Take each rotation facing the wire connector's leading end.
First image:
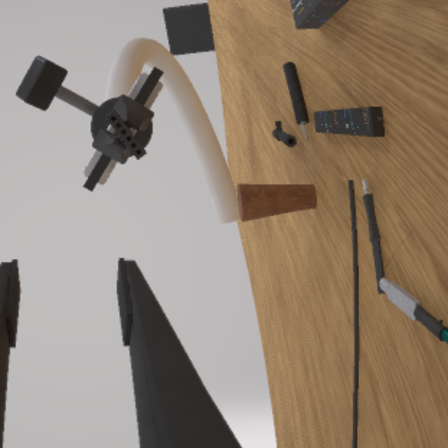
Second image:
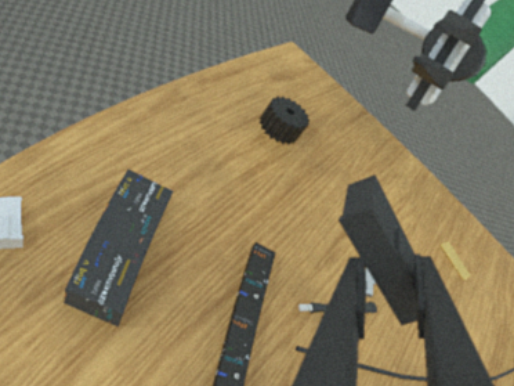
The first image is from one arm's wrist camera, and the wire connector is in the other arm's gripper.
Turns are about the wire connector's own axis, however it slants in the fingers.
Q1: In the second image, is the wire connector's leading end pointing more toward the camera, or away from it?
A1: away
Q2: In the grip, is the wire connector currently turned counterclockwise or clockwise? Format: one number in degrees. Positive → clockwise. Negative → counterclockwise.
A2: +23
